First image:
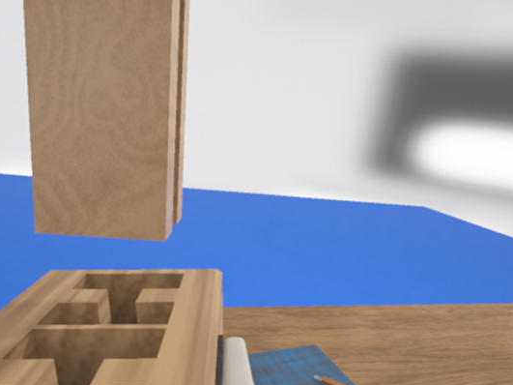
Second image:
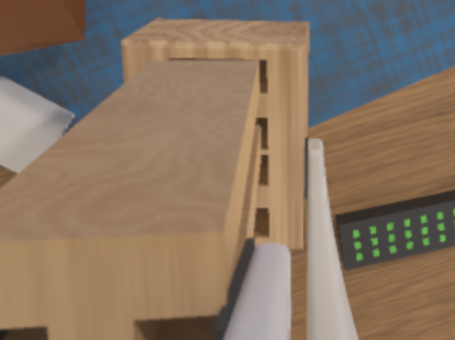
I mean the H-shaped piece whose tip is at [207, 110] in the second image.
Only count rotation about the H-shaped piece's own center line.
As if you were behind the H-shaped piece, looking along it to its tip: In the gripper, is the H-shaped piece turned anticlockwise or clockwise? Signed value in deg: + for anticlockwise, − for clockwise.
0
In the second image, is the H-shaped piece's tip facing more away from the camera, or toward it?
Away
